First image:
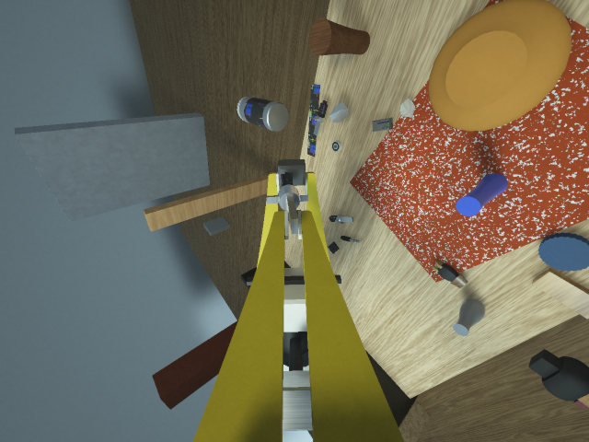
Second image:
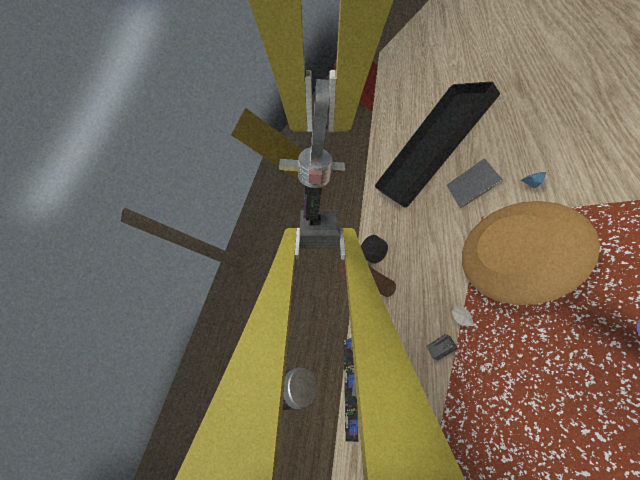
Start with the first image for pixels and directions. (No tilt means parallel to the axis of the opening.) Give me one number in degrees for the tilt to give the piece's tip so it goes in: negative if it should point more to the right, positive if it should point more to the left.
-5°
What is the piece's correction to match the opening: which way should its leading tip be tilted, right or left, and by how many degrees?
Right, 5 degrees
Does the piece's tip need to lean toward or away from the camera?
It needs to lean toward the camera.
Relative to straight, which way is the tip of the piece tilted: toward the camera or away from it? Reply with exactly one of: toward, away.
away
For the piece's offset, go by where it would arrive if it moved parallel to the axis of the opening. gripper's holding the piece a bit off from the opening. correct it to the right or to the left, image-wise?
to the right
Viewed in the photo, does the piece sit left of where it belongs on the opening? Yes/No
Yes
